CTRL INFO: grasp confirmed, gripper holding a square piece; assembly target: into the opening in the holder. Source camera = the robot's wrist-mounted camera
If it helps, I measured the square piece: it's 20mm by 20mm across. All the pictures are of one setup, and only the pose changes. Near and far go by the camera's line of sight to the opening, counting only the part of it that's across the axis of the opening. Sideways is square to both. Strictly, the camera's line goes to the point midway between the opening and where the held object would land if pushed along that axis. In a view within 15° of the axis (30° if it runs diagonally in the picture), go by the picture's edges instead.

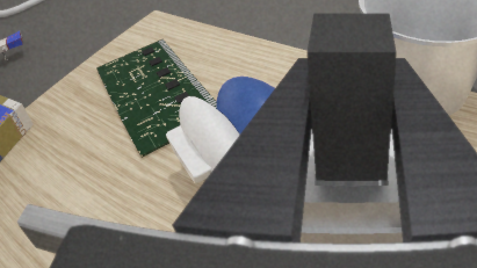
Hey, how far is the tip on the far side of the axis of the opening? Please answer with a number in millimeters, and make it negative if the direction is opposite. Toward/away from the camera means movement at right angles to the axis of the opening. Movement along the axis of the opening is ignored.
0.0
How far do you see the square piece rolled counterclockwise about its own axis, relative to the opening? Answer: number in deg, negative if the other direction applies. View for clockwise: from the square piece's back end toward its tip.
0

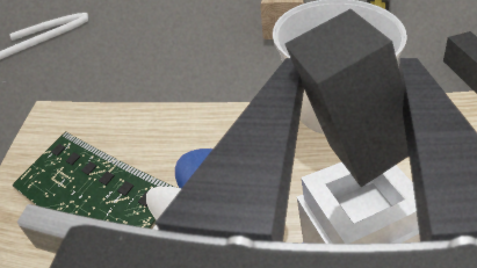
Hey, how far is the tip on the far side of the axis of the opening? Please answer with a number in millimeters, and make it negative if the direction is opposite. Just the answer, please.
-3.7
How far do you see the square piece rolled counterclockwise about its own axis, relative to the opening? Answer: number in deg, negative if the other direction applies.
-1

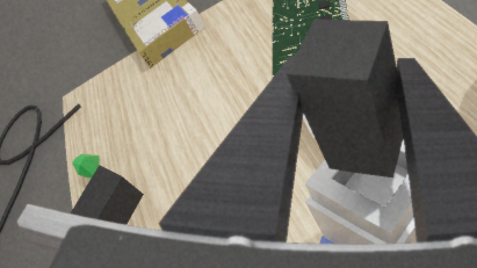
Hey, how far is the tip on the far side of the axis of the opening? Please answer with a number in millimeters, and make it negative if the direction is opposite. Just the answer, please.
1.8
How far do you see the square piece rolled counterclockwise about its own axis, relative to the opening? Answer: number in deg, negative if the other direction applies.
19

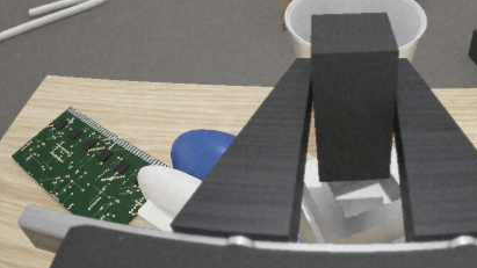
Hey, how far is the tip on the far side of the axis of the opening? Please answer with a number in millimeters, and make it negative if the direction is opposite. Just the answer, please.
0.5
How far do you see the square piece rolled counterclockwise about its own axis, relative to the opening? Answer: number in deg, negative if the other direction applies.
-20

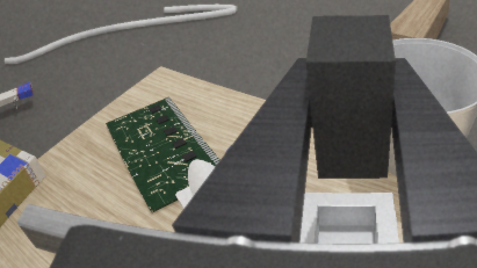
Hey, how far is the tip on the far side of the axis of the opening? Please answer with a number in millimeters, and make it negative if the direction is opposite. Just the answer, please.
4.1
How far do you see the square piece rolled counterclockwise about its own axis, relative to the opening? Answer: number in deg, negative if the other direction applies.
0

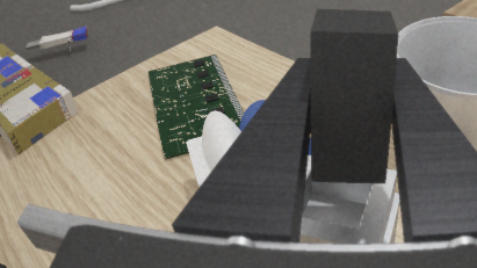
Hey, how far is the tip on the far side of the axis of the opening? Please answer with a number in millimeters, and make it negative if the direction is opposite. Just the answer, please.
2.8
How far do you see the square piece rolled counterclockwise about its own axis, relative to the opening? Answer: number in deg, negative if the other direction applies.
14

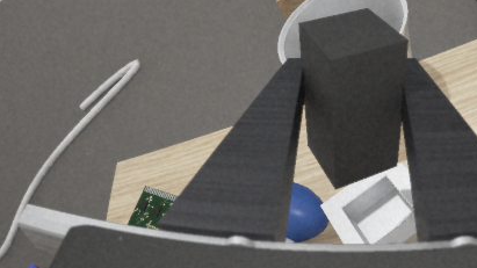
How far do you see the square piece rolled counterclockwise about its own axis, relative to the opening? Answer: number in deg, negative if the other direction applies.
0

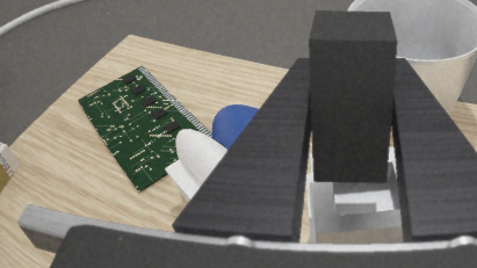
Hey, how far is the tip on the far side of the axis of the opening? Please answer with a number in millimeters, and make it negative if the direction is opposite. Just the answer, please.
-0.6
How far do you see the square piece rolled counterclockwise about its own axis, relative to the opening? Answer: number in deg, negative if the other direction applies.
-7
